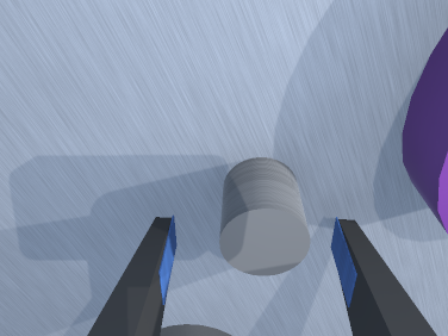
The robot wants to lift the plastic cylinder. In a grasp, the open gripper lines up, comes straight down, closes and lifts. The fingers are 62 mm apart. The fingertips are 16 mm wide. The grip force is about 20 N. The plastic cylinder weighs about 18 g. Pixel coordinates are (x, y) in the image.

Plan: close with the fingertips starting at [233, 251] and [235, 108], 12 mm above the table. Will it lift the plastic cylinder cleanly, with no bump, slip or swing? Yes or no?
Yes
